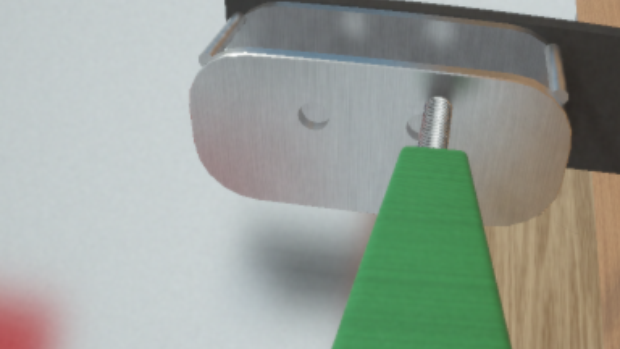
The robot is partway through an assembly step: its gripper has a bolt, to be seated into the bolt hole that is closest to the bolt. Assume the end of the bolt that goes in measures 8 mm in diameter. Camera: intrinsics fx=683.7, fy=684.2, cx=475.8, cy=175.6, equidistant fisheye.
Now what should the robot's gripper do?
Tilt the bolt's rear end 4 deg toward the viewer, pivoting on its leading end. Shift the bolt 3.4 mm to the left and 8.8 mm away from the viewer. Then slide it straight in.
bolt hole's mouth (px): (422, 128)
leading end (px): (438, 108)
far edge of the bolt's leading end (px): (436, 119)
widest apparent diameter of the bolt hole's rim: 33 px
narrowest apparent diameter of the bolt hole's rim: 27 px
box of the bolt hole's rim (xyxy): [406, 114, 438, 141]
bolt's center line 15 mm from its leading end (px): (433, 141)
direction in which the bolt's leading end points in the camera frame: [0.04, -0.64, 0.77]
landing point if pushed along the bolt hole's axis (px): (438, 103)
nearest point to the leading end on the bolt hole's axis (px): (421, 132)
